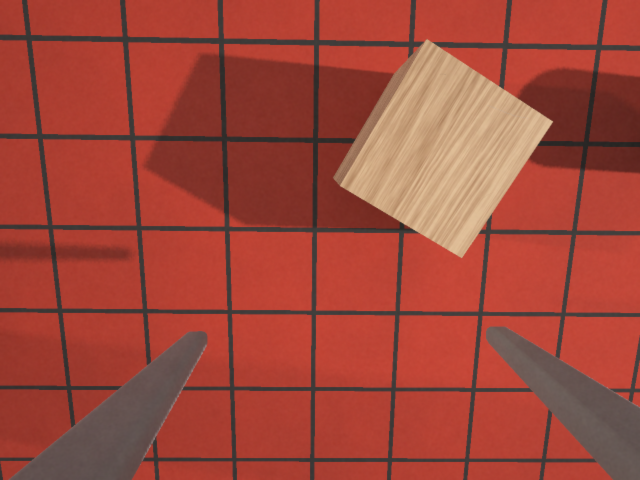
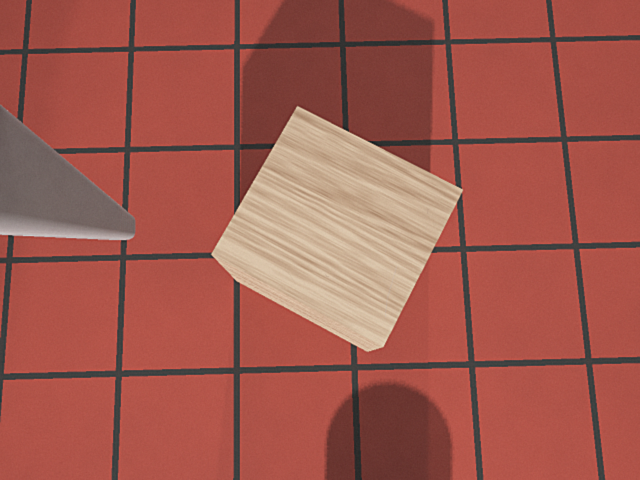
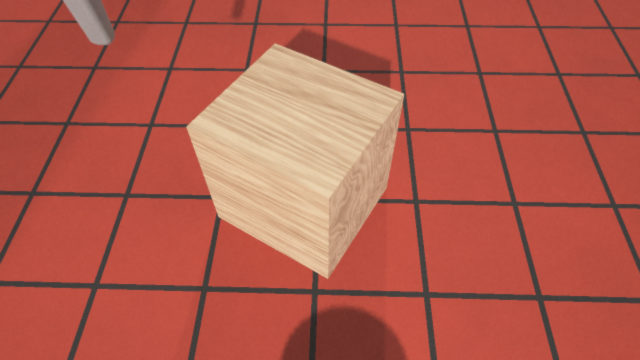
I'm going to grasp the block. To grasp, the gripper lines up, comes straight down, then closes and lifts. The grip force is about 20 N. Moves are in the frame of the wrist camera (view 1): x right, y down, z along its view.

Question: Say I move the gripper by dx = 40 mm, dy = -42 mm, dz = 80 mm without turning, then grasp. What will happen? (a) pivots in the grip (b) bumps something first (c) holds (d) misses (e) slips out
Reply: e
